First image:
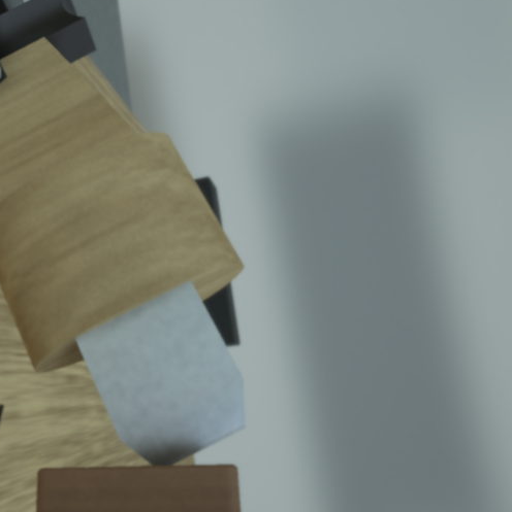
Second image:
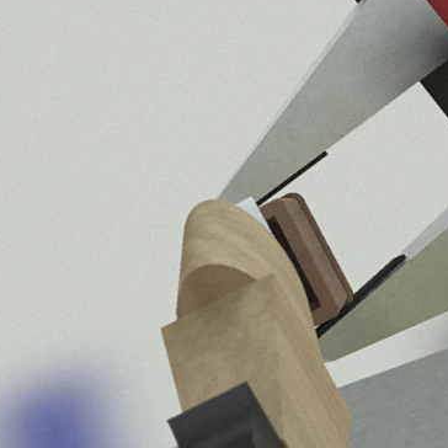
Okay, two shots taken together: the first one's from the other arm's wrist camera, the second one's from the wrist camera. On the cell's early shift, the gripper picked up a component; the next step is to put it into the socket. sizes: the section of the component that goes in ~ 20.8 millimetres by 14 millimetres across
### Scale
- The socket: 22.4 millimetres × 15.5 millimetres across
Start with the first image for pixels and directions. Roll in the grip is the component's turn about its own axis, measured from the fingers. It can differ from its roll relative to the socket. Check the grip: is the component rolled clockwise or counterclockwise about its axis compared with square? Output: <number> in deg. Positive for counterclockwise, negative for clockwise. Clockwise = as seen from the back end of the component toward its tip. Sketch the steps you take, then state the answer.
Across its tip, its midline runs from (160, 468) to (245, 426)
Square in the fingers, that would run from (165, 467) to (242, 426)
So it's rolled about 21° counterclockwise
Answer: 21

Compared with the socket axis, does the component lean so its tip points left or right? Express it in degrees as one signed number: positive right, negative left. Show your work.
Tip at (202, 447)
50 mm back along its center line: (78, 194)
If it were straight, that would be at (187, 169)
The difference has a component of 109.8 px left
At about 5.36 px/mm, that's 109.8 / 5.36 = 20.5 mm
Its back end leans asin(20.5 / 50) = 24° that way, so its tip points right
Answer: 24

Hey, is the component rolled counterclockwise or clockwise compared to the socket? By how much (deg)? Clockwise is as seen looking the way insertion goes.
Clockwise, 2°

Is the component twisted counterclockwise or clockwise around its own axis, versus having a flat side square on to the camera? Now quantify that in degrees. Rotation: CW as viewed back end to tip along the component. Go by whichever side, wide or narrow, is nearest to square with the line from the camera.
Clockwise, 2°

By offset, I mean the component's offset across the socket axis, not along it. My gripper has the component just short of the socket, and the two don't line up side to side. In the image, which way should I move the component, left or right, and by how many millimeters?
Left, 9.4 mm

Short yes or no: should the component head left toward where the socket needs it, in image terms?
Yes
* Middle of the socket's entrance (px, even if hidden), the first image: (143, 471)
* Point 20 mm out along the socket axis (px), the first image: (141, 346)
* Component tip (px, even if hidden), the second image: (244, 240)
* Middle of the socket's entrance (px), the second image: (267, 276)
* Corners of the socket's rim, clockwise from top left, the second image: (215, 247), (274, 215), (321, 306), (260, 338)
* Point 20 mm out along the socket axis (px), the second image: (250, 286)
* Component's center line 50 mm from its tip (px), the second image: (256, 364)
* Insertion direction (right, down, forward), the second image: [0.19, 0.15, 0.97]
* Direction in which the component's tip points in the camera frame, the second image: [-0.05, -0.20, 0.98]
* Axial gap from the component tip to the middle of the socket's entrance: 3.4 mm
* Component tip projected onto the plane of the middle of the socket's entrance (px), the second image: (247, 239)
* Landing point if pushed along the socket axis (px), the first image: (203, 470)

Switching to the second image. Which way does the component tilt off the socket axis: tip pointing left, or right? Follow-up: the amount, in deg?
Left, 13°

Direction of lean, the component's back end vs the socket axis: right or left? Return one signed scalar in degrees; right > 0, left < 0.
13
